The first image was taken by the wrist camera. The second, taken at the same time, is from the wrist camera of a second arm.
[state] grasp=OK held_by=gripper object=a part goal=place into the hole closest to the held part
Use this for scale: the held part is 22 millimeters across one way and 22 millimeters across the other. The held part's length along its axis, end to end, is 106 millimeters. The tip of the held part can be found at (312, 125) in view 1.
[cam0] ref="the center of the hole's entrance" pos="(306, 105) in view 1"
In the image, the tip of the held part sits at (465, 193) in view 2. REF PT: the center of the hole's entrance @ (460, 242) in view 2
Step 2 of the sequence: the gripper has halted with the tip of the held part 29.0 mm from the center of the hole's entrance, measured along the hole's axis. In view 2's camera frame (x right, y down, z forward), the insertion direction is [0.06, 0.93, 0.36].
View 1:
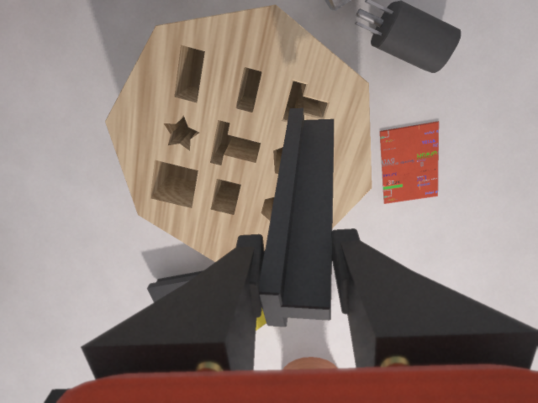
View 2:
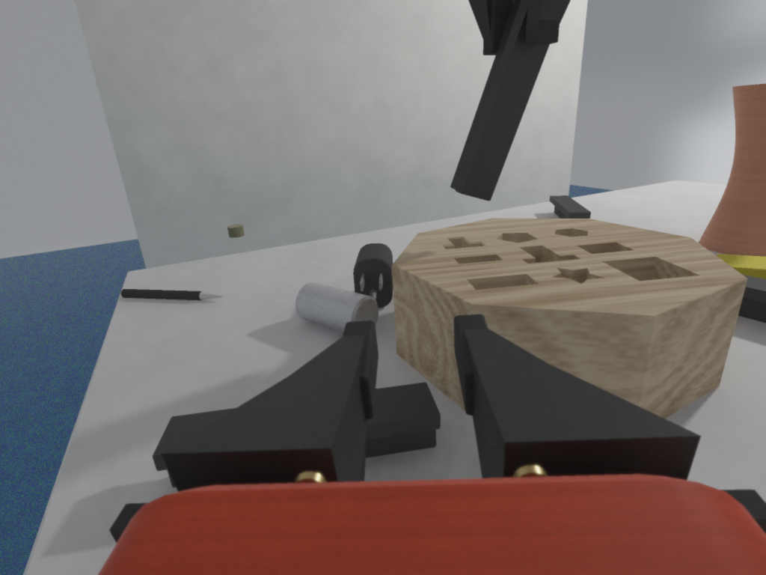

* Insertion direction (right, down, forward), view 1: [0.05, -0.44, 0.89]
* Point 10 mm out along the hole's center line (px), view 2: (460, 226)
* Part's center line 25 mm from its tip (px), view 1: (310, 155)

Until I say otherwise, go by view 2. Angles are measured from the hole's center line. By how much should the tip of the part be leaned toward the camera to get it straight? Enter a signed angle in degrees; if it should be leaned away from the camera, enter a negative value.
-5°
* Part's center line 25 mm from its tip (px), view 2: (480, 151)

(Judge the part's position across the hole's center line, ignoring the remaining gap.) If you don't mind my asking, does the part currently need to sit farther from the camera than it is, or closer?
closer

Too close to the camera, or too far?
Too far.

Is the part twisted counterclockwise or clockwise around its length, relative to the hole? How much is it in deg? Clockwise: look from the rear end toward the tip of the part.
19° counterclockwise
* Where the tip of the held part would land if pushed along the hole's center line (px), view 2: (464, 240)

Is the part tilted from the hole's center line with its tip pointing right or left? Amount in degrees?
19° left

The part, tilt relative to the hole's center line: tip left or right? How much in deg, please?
19° left
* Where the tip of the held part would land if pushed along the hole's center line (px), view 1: (309, 113)

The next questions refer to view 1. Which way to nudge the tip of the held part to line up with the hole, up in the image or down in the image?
Up
